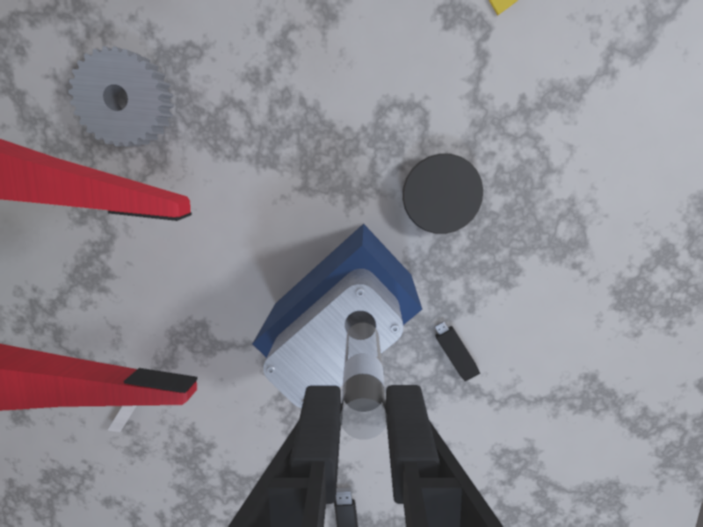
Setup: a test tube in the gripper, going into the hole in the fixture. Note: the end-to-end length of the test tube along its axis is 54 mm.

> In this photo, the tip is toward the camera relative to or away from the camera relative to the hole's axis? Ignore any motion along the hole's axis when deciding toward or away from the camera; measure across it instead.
Toward

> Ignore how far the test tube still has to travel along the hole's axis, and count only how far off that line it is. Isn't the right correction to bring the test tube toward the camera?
No
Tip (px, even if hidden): (362, 337)
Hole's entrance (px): (360, 325)
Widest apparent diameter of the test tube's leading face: 30 px
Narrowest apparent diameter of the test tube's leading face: 27 px
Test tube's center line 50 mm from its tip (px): (363, 410)
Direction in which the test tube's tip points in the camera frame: [0.02, -0.26, 0.96]
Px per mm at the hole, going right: 2.0
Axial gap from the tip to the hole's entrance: 41.8 mm
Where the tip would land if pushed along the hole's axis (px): (363, 300)
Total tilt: 1 deg
